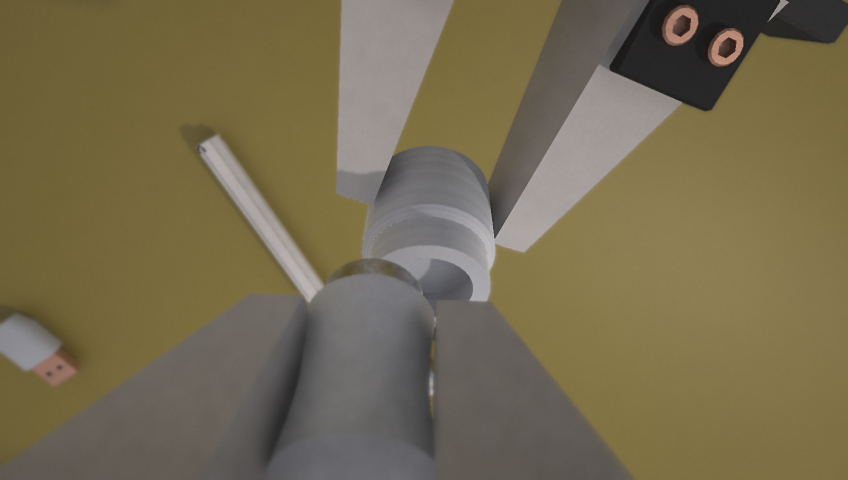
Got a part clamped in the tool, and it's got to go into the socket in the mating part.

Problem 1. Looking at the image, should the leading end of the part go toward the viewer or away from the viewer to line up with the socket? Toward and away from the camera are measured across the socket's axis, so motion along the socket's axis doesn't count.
Away

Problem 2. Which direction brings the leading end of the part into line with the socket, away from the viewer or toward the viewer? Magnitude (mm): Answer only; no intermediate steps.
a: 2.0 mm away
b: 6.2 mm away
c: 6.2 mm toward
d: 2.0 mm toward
b

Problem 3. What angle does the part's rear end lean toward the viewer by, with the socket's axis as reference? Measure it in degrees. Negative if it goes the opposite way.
7.5

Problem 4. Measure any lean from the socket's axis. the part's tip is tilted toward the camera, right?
no
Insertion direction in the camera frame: [0.03, -0.69, 0.72]
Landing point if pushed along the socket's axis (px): (377, 260)
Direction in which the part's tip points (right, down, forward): [-0.01, -0.59, 0.80]
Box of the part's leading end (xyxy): [326, 258, 420, 327]

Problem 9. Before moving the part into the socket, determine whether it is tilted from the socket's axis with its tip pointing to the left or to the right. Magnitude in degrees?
Left, 1.6°

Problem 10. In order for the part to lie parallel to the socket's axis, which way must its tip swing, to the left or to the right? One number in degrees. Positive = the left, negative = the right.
-1.6
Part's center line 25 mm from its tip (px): (357, 457)
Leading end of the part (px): (373, 295)
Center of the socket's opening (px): (427, 289)

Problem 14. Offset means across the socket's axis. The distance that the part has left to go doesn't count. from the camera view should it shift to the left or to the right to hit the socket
to the right
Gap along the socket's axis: 7.0 mm
